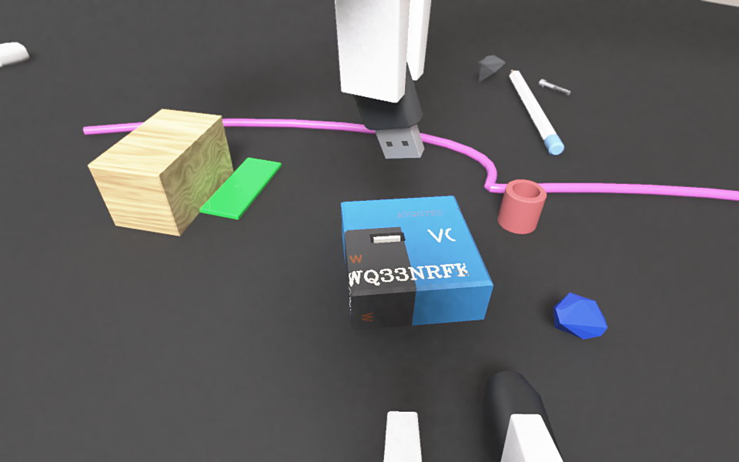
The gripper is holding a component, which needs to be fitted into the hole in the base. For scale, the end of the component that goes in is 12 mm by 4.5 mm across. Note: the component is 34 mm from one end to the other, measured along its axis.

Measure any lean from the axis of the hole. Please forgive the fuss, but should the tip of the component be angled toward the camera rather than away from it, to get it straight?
Yes
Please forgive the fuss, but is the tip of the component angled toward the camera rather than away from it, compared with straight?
No
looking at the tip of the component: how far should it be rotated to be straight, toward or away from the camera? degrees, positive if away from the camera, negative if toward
-5°
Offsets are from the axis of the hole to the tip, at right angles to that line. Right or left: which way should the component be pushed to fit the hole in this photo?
It should be pushed to the left.
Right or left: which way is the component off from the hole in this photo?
It's off to the right.
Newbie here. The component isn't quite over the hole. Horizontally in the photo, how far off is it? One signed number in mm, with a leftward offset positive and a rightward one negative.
-4.0 mm
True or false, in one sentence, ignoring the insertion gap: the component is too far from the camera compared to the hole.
True, it is too far from the camera.
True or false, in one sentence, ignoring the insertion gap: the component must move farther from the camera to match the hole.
False, it must not move farther from the camera.
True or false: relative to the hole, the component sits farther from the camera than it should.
True
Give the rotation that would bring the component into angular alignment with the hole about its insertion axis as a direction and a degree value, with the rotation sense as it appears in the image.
anticlockwise 31 deg
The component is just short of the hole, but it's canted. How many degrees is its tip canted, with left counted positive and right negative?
-20°
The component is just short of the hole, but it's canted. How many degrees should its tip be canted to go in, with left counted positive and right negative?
+20°
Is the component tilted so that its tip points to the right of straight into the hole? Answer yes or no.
yes
